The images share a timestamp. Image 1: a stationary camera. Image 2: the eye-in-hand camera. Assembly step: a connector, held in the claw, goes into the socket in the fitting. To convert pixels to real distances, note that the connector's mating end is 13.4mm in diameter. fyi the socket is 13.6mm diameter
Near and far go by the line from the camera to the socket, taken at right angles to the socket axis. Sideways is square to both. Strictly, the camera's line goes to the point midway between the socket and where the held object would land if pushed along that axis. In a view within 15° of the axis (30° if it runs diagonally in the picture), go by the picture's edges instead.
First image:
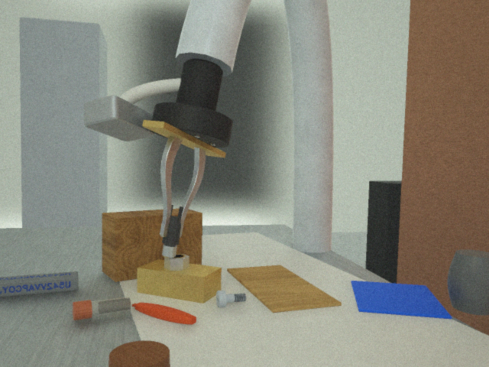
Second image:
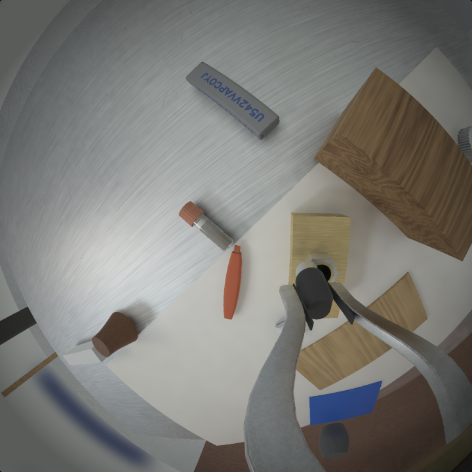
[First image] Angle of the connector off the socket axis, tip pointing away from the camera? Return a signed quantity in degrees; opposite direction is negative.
1
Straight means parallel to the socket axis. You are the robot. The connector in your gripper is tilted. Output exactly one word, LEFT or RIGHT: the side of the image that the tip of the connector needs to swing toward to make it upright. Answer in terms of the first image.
RIGHT
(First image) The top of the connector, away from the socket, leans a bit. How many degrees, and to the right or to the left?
7° to the right
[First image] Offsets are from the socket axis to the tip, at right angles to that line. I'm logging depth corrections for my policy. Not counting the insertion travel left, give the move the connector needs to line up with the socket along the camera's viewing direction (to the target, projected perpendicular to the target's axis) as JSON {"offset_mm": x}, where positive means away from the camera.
{"offset_mm": 6.3}
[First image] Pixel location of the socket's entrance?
[176, 256]
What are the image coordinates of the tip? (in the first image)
[168, 257]
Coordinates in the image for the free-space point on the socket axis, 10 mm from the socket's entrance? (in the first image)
[176, 246]
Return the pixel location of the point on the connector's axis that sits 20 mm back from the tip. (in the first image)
[171, 237]
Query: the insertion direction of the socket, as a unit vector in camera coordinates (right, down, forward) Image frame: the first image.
[-0.02, 1.00, 0.07]
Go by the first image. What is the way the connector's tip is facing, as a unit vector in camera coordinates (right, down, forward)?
[-0.14, 0.99, 0.07]
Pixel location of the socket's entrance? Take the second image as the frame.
[320, 274]
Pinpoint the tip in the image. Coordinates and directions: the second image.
[306, 269]
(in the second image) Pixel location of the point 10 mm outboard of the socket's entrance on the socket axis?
[323, 281]
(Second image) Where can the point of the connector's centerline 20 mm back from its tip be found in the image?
[311, 286]
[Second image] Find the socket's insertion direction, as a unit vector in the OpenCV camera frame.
[0.20, -0.19, 0.96]
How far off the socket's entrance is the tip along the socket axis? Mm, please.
0.7 mm
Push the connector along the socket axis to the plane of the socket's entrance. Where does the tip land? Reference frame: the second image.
[306, 269]
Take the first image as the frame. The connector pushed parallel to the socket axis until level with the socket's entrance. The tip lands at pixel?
[168, 257]
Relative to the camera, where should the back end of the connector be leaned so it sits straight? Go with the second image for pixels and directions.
Toward the camera
